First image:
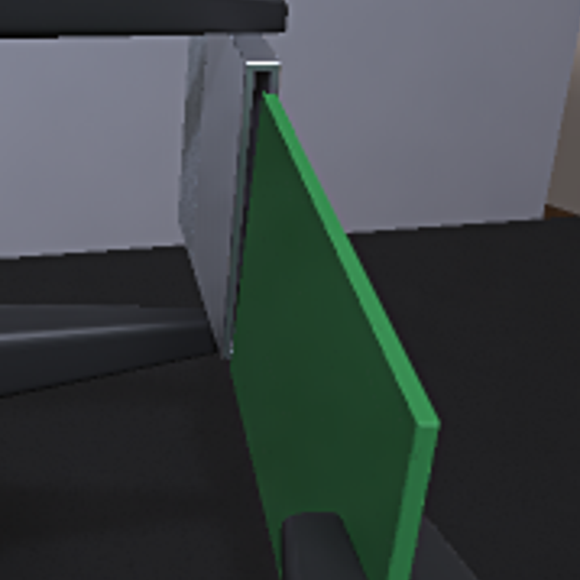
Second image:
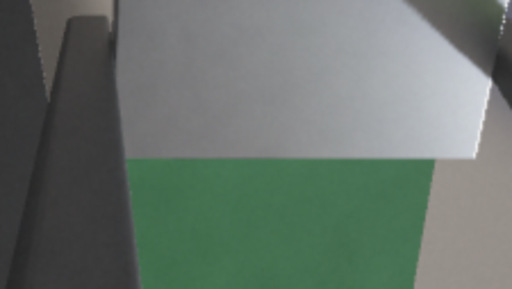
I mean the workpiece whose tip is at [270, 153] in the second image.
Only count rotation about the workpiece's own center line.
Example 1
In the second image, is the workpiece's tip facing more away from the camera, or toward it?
Toward
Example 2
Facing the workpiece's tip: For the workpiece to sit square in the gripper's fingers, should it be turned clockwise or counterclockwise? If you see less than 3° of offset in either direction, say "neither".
neither
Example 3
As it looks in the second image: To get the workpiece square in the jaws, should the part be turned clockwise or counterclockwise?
Clockwise
